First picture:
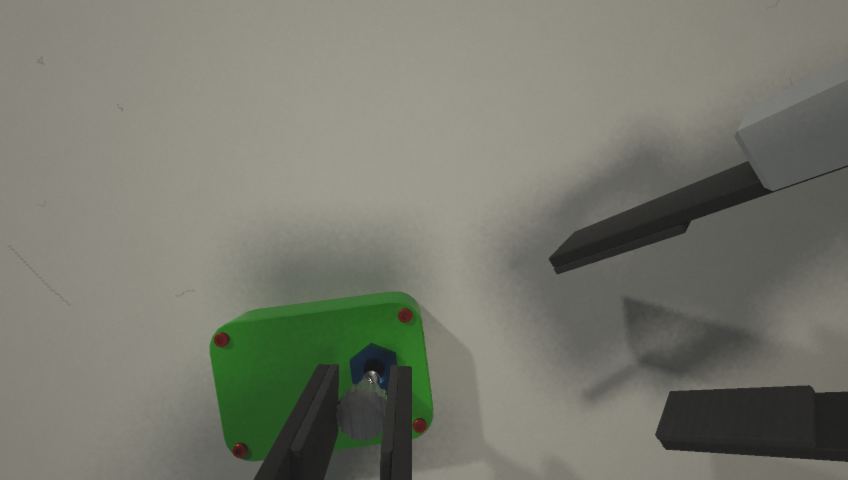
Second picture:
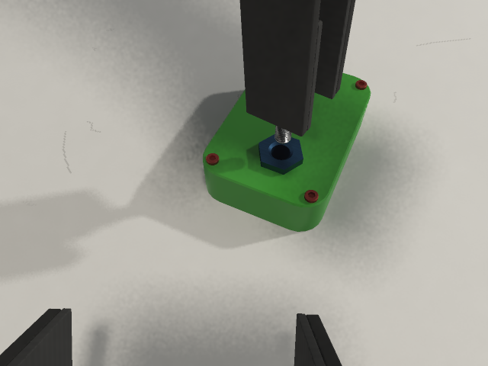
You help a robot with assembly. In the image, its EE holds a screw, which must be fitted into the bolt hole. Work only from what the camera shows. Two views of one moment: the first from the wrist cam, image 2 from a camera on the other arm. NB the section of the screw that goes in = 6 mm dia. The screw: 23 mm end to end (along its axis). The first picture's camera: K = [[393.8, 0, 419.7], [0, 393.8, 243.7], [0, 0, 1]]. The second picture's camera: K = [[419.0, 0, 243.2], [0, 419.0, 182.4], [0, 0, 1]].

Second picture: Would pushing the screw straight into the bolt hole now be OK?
Yes. It's lined up and straight, so push it straight in.
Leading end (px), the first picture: (371, 379)
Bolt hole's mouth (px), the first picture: (374, 371)
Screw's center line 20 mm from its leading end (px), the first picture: (364, 409)
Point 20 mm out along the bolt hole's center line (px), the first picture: (367, 398)
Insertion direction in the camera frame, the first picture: [-0.02, -0.06, 1.00]
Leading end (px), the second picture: (282, 137)
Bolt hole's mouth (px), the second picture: (280, 150)
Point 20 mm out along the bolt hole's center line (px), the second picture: (284, 112)
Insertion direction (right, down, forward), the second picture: [0.00, 0.57, 0.82]
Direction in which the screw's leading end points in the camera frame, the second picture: [0.00, 0.57, 0.82]
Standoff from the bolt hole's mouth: 7.2 mm
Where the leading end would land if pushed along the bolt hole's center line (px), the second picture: (281, 150)
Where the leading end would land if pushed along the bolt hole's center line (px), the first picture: (373, 370)
